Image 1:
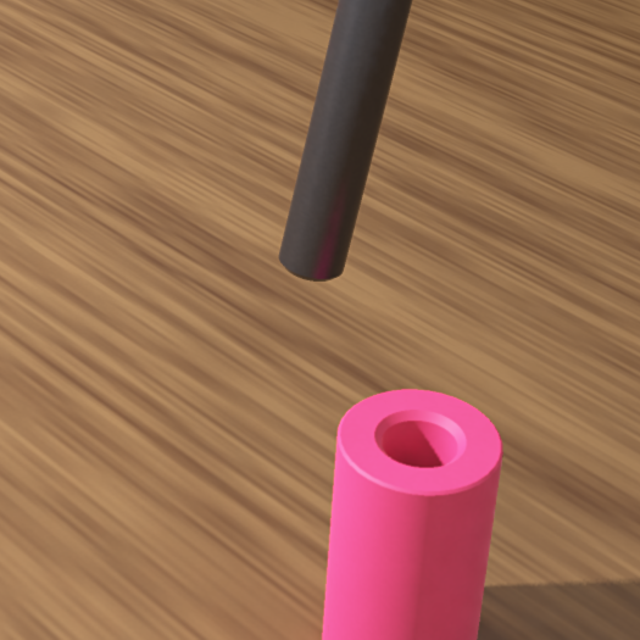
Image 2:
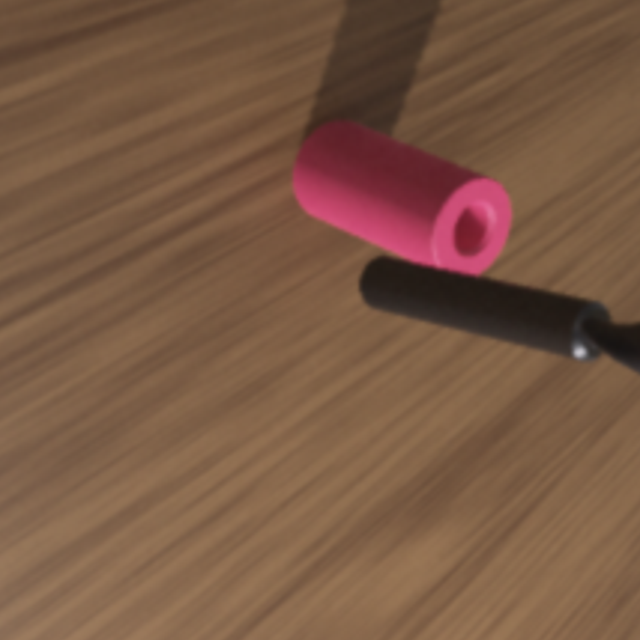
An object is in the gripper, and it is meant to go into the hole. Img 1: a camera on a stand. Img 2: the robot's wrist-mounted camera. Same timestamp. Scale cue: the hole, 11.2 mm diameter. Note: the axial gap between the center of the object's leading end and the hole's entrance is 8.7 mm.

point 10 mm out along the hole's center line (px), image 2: (509, 244)
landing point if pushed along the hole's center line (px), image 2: (344, 266)
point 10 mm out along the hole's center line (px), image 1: (426, 383)
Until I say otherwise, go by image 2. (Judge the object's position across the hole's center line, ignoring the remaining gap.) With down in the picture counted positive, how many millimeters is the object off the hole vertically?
18.0 mm
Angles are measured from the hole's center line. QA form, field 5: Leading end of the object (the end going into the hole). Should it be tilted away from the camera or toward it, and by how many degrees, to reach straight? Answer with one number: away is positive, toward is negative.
-7°
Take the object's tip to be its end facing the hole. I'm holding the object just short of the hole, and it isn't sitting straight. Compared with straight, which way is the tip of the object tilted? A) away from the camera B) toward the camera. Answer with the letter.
A
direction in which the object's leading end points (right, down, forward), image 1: [-0.20, 0.89, 0.41]
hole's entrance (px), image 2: (474, 229)
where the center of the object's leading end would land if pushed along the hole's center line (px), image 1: (306, 313)
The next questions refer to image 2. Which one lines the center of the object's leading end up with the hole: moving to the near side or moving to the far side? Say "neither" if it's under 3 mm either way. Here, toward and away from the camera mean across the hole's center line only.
far side
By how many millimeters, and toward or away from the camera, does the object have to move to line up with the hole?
30.0 mm away from the camera.
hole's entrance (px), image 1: (420, 438)
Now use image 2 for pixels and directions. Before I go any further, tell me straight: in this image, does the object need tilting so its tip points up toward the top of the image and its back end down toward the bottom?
Yes
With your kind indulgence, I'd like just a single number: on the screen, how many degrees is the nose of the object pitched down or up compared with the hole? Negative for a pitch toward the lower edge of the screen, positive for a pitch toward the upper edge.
-9°
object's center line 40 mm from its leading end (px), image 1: (366, 35)
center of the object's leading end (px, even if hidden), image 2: (378, 281)
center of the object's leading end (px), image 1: (309, 268)
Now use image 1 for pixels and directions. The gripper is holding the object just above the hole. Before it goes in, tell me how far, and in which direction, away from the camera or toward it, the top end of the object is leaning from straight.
7 degrees, away from the camera
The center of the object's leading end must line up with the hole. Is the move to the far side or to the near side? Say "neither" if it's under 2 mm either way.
near side
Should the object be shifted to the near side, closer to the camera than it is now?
Yes
